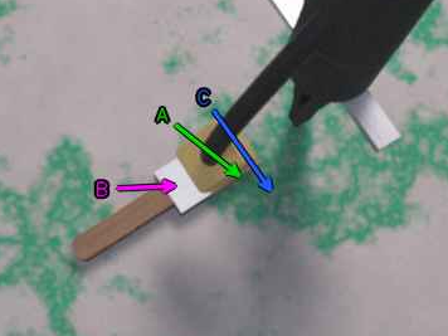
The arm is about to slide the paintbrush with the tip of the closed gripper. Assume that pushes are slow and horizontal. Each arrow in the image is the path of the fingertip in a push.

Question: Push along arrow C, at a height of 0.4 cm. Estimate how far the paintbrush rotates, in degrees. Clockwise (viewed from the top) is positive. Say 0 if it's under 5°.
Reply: 37

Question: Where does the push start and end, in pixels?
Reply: From (214, 111) to (270, 189)
